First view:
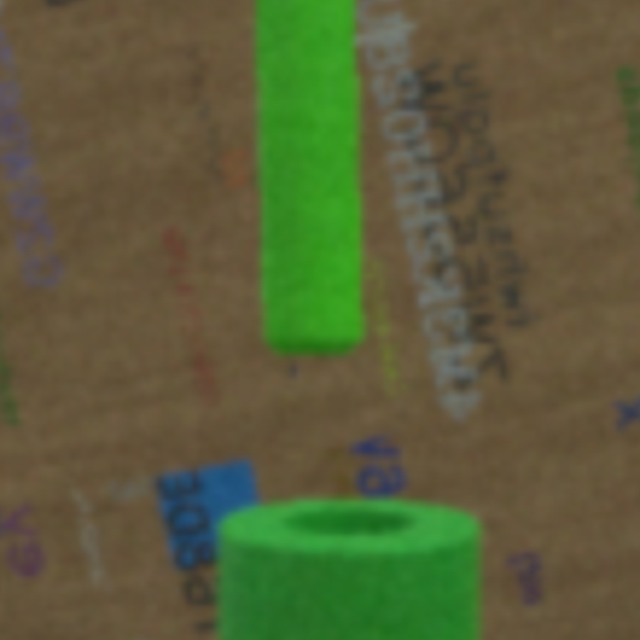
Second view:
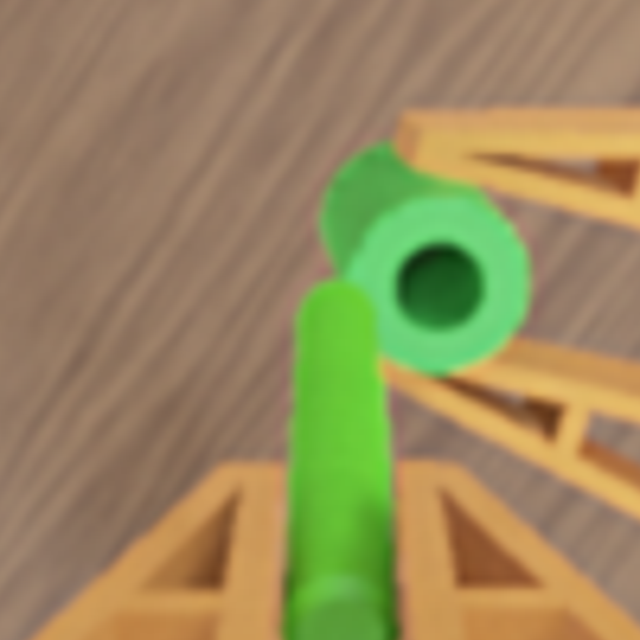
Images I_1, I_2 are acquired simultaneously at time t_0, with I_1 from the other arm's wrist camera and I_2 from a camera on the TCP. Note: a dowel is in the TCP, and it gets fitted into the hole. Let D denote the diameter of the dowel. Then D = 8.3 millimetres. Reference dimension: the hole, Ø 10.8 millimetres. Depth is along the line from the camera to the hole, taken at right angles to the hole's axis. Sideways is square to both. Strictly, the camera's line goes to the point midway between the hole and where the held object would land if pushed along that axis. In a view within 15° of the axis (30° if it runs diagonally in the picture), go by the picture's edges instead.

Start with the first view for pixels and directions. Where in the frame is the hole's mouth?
[349, 521]
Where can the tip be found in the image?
[313, 354]
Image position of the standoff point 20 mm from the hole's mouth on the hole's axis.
[349, 265]
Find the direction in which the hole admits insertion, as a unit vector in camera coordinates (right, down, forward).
[0.00, 0.99, 0.13]
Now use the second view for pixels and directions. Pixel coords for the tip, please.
[338, 314]
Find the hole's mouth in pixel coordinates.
[439, 286]
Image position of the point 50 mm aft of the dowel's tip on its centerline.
[339, 486]
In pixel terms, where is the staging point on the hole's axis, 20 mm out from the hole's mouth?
[469, 338]
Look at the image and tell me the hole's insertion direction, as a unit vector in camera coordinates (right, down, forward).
[-0.09, -0.19, 0.98]
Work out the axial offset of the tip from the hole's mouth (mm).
11.9 mm
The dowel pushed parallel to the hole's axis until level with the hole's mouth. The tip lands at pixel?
[327, 284]
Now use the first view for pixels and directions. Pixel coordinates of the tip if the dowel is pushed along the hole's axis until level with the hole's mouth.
[314, 494]
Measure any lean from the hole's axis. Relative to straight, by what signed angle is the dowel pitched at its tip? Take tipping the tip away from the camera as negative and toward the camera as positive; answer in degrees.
+6°
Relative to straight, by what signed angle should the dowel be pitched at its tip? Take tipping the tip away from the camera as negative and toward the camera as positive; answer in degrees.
-6°
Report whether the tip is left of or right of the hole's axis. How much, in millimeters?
Left, 2.8 mm
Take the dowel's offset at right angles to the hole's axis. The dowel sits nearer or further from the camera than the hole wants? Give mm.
Further, 12.4 mm.
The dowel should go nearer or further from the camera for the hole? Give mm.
Nearer, 12.4 mm.
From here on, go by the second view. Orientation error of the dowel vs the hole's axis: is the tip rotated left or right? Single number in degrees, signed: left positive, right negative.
-5
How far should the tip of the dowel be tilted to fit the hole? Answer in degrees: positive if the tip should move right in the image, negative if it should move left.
-5°
